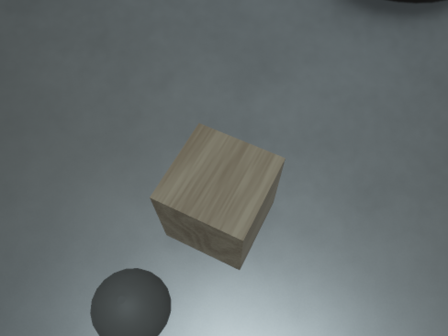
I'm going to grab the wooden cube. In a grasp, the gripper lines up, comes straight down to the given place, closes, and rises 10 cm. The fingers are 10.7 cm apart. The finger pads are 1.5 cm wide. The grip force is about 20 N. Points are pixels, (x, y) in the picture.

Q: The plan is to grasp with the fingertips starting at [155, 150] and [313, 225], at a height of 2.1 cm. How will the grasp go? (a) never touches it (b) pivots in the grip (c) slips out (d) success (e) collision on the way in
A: d
